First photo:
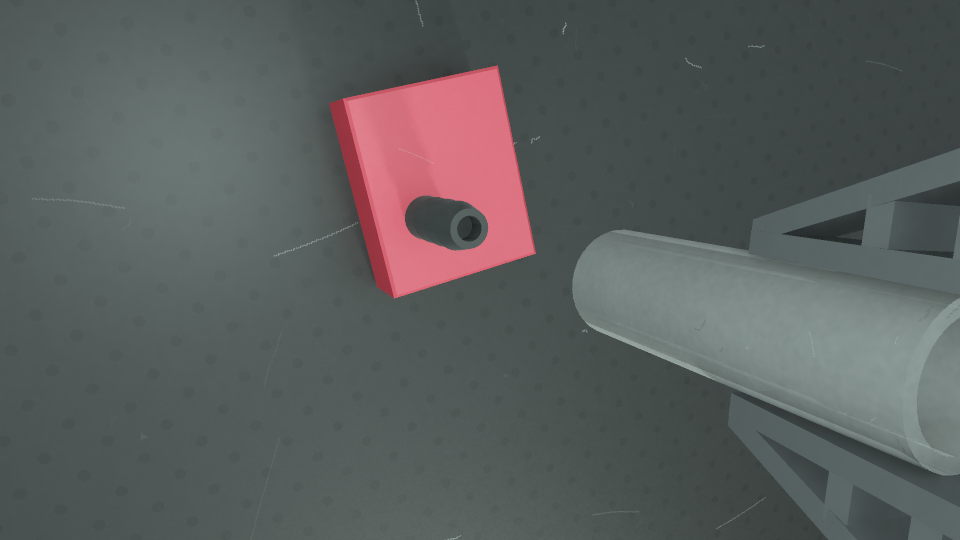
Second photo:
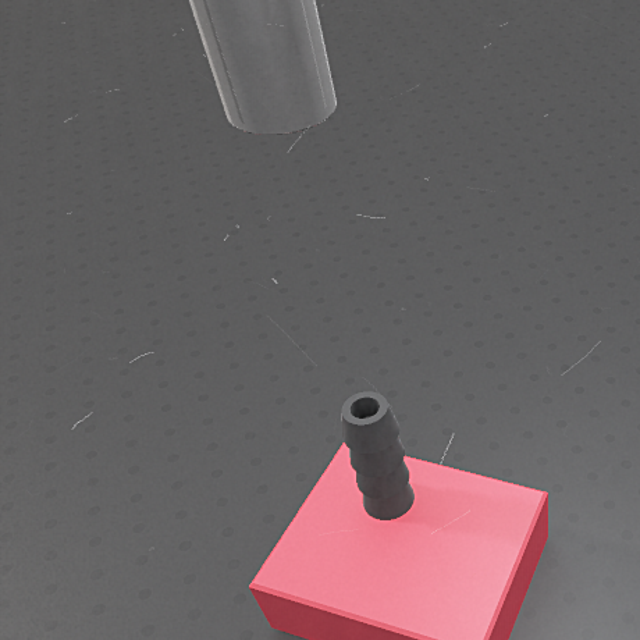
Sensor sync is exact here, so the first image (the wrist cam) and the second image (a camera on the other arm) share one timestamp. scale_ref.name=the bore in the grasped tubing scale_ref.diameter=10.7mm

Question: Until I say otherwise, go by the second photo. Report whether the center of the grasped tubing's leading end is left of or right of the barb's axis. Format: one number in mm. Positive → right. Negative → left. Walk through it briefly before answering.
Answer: Leading end at (282, 110), barb at (364, 407)
Gap along the axis ≈ 53.4 mm
Pushed straight on, it lands at (360, 401)
Its miss has a component of 2.5 px left
Scale that way ≈ 5.84 px/mm
Offset = 2.5 / 5.84 = 0.4 mm
=> -0.4
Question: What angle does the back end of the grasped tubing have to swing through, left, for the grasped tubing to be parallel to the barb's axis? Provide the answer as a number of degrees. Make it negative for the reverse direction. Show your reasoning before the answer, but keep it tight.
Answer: Leading end at (282, 110)
10 mm back along its center line: (260, 27)
If it were straight, that would be at (260, 27)
The difference has a component of 0.0 px right
At about 8.88 px/mm, that's 0.0 / 8.88 = 0.0 mm
Its back end leans asin(0.0 / 10) = 0° that way
=> 0
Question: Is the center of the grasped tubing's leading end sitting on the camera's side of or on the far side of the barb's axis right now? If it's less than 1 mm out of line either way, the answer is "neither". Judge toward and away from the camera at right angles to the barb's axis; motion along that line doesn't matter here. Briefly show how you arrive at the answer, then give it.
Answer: The second photo: leading end at (282, 110), barb at (364, 407)
The first photo: leading end at (617, 281), barb at (469, 228)
Let g be the gap along the axis, d the offset away from the second photo's camera, and s the offset to the right in the second photo
s ≈ -0.4 mm
In the second photo it looks 38.9 mm out along the axis: 0.7 g + 0.71 d = 38.9
In the first photo it looks 1.9 mm across the axis (down is positive): 0.91 d - 0.4 s = 1.9
Solving: g = 53.6 mm, d = 1.9 mm
=> far side
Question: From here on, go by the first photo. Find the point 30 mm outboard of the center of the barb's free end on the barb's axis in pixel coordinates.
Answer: (539, 246)
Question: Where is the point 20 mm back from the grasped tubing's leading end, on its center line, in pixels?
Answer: (726, 313)
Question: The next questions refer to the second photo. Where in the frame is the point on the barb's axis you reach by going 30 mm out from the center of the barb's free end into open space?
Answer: (328, 268)
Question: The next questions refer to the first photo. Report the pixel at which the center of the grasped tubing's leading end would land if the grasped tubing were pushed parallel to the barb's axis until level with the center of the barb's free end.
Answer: (465, 237)
